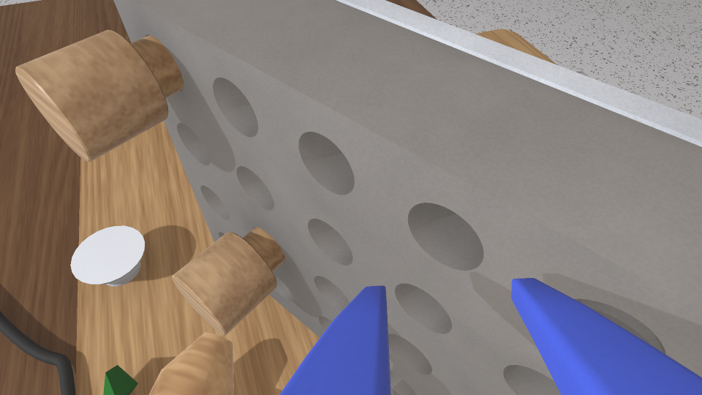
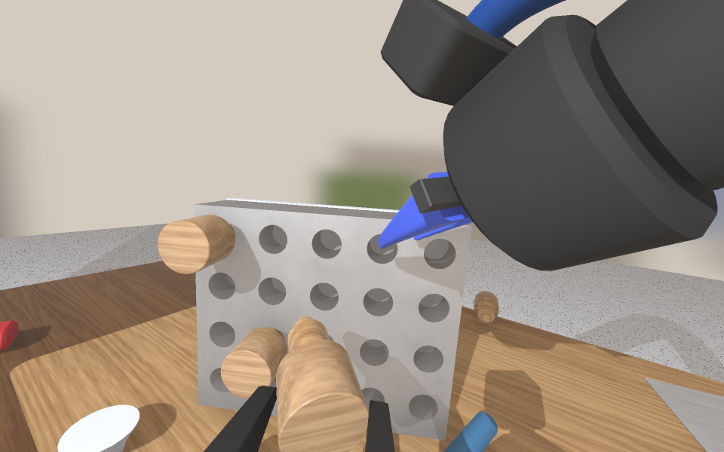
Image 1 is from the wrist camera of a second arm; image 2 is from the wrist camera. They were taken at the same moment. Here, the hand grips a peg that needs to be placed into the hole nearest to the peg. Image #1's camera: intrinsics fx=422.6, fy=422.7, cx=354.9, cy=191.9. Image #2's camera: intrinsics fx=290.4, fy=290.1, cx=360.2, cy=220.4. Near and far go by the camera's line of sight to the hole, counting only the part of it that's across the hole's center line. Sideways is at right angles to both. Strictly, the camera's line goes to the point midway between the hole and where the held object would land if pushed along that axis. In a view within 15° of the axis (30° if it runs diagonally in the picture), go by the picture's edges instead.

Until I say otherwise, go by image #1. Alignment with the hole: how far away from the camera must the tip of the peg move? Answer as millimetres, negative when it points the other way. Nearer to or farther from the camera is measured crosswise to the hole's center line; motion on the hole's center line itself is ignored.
4.0
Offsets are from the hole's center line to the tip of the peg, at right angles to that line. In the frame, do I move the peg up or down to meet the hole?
down
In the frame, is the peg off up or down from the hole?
up
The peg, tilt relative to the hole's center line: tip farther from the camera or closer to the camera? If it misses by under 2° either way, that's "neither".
Farther
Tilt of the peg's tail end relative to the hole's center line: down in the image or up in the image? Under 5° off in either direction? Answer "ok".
Down
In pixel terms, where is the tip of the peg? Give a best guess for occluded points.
x=218, y=338
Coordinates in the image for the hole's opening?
x=329, y=242
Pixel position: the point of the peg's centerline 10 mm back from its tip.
x=201, y=376
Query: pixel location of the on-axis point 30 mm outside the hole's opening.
x=263, y=306
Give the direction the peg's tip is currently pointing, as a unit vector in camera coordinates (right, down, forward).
[0.27, -0.80, 0.54]
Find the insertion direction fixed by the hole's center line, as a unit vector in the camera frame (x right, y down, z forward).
[0.64, -0.58, 0.51]
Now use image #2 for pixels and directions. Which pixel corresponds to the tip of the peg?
x=305, y=322
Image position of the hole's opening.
x=324, y=296
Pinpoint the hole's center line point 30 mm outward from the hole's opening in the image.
x=312, y=317
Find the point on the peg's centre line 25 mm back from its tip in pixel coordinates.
x=311, y=355
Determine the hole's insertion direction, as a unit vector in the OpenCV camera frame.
[0.10, -0.14, 0.98]
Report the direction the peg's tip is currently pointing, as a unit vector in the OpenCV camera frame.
[-0.29, -0.28, 0.91]
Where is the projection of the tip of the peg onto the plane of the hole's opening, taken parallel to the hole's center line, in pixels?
x=324, y=290
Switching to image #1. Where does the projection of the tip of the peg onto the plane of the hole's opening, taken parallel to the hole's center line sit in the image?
x=329, y=234
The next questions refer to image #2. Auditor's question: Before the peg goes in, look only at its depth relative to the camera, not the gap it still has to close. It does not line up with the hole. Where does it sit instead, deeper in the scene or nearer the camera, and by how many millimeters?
Nearer the camera, 4.0 mm
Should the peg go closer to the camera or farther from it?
Farther
